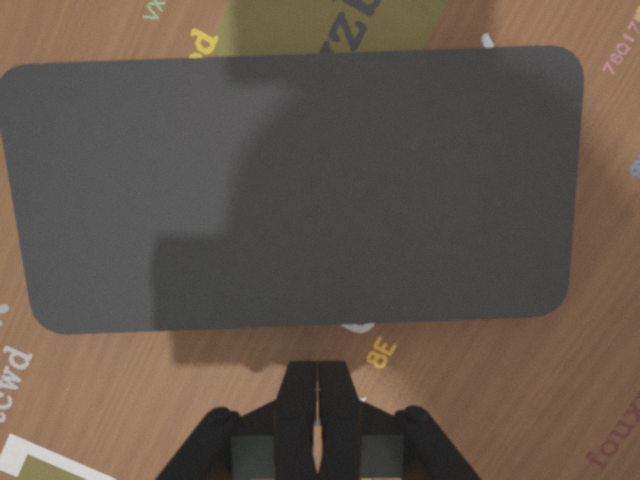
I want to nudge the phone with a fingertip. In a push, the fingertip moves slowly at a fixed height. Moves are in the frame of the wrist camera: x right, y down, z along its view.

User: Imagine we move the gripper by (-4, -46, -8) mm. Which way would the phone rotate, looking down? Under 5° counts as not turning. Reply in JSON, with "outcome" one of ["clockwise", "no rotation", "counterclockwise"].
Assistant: {"outcome": "no rotation"}
